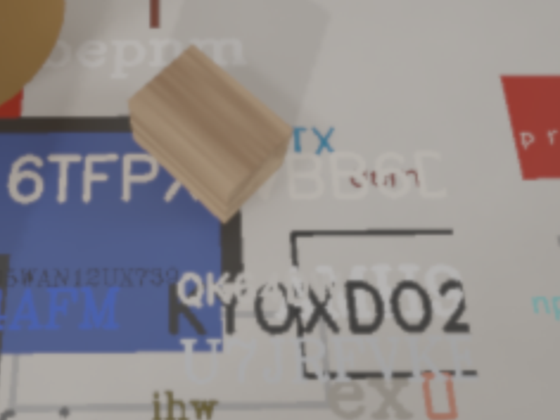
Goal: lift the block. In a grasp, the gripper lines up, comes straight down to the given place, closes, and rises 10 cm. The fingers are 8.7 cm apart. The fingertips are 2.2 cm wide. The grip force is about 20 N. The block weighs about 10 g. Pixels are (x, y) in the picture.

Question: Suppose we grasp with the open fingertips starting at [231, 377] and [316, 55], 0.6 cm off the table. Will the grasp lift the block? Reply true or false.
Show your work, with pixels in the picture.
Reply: Way in: clear.
The fingers overlap it by 1.7 cm from their tips.
They meet a corner or a slope.
That's too steep for friction to hold.
Answer: false
